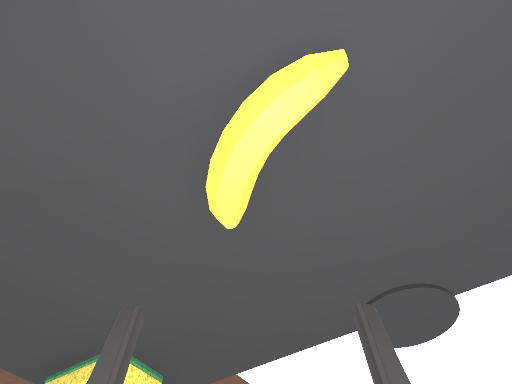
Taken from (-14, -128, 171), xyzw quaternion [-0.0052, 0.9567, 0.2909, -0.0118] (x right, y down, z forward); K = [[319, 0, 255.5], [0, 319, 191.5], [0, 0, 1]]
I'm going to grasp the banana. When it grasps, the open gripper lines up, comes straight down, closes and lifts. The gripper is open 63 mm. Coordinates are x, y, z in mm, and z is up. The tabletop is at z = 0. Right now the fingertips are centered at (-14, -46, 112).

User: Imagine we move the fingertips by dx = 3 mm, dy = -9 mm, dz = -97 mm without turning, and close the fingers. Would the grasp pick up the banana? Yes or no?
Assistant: No

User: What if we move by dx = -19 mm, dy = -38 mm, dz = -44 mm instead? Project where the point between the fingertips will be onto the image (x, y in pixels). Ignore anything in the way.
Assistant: (305, 133)

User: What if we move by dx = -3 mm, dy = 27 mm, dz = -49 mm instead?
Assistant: (255, 256)

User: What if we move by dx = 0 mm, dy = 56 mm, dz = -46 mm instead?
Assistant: (248, 300)

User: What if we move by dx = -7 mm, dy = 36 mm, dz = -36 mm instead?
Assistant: (264, 291)

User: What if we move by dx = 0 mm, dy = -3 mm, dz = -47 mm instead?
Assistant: (248, 207)

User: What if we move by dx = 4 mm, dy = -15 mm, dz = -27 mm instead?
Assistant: (235, 214)
